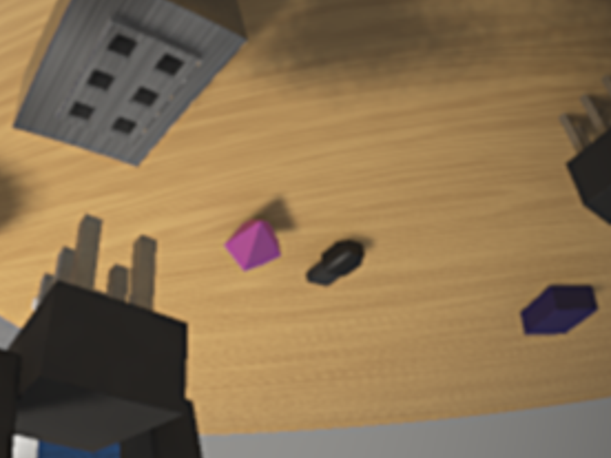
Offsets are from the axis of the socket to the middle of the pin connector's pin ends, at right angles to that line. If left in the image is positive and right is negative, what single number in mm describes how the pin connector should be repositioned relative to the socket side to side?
-4.6 mm

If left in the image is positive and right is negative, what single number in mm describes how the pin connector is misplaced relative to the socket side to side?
+4.6 mm

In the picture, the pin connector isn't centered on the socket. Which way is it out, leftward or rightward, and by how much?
Leftward, 4.6 mm

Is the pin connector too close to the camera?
No.

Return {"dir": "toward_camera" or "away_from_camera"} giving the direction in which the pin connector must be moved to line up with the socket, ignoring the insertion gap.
{"dir": "toward_camera"}

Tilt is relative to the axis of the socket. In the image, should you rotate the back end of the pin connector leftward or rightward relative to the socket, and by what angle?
Rightward, 2°

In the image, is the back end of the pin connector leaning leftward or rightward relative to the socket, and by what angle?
Leftward, 2°

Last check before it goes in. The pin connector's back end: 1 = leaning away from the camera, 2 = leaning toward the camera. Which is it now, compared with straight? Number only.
2

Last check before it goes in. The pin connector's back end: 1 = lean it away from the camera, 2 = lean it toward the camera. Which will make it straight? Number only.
1
